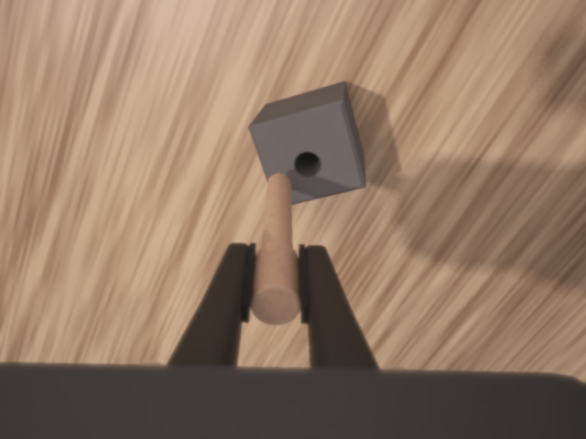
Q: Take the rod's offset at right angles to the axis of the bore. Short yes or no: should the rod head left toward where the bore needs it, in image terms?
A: No
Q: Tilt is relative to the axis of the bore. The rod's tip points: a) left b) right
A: a
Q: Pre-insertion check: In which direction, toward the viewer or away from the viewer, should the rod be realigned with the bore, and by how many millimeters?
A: Toward the viewer, 7 mm
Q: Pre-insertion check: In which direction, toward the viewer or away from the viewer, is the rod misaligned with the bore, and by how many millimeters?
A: Away from the viewer, 7 mm
